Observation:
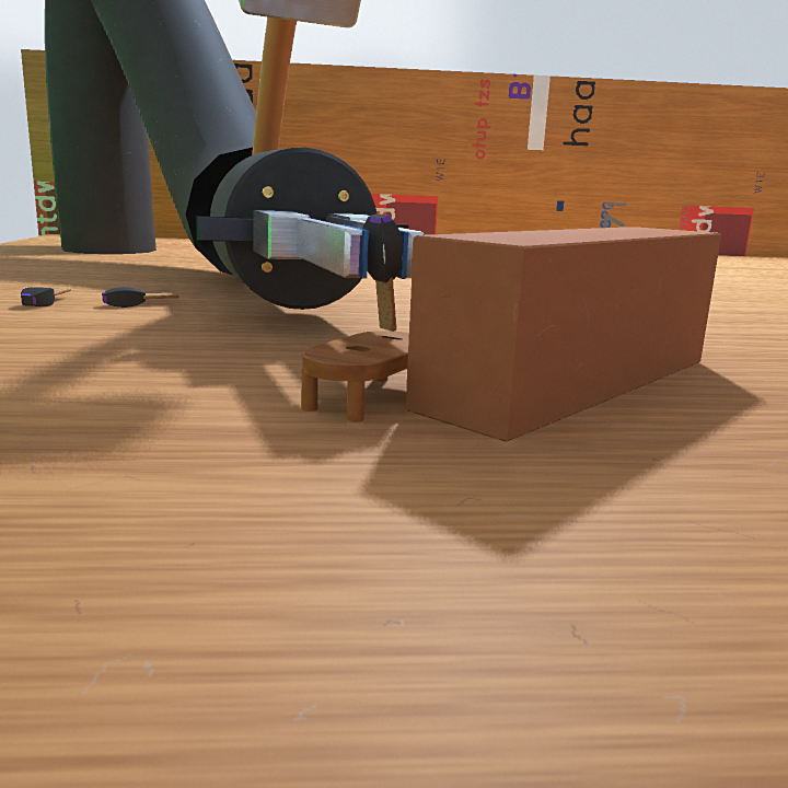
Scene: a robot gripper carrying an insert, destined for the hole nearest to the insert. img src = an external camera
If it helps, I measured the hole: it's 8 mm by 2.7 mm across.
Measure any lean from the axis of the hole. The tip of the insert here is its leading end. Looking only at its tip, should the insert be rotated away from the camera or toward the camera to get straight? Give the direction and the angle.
Toward the camera, 9°

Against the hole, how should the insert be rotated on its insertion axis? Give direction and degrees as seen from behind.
Anticlockwise 15°

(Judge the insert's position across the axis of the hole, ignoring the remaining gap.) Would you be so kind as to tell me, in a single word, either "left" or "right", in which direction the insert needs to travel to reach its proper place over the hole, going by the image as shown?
right

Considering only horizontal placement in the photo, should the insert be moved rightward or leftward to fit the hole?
It should be moved rightward.

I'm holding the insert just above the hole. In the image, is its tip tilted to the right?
Yes

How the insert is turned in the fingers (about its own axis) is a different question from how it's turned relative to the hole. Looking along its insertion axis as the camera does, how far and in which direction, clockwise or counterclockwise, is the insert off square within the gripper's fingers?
It's 25° counterclockwise off square in the fingers.

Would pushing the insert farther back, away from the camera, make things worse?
Yes
